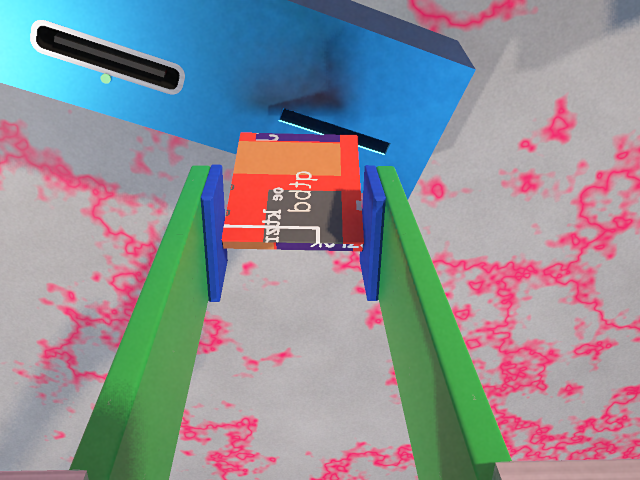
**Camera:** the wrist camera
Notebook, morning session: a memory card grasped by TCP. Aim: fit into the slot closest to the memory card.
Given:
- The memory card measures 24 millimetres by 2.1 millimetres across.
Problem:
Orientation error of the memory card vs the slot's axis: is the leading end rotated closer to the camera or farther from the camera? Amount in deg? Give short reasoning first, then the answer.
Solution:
Leading end at (298, 137)
30 mm back along its center line: (293, 238)
If it were straight, that would be at (296, 218)
The difference has a component of 20.8 px farther from the camera
At about 4.85 px/mm, that's 20.8 / 4.85 = 4.3 mm
Its tail end leans asin(4.3 / 30) = 8° that way, so its leading end points closer to the camera
Final answer: closer, 8°

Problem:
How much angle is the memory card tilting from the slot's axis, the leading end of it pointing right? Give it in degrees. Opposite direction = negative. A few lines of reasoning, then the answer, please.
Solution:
Leading end at (298, 137)
30 mm back along its center line: (293, 238)
If it were straight, that would be at (296, 218)
The difference has a component of 4.8 px left
At about 5.9 px/mm, that's 4.8 / 5.9 = 0.8 mm
Its tail end leans asin(0.8 / 30) = 2° that way, so its leading end points right
Final answer: 2

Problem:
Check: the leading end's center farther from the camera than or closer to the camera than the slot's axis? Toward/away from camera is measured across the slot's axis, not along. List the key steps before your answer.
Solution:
Leading end at (298, 137), slot at (335, 132)
Gap along the axis ≈ 7.4 mm
Pushed straight in, it lands at (299, 122)
Its miss has a component of 10.9 px closer to the camera
Scale that way ≈ 4.2 px/mm
Offset = 10.9 / 4.2 = 2.6 mm
Final answer: closer

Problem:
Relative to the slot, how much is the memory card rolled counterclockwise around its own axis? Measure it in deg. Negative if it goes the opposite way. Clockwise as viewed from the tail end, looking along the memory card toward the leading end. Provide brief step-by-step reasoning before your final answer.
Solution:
Across its leading end, its midline runs from (240, 136) to (356, 138)
Matched to the slot, that would run from (242, 120) to (352, 153)
So it's rolled about 19° counterclockwise
Final answer: 19
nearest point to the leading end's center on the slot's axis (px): (336, 147)
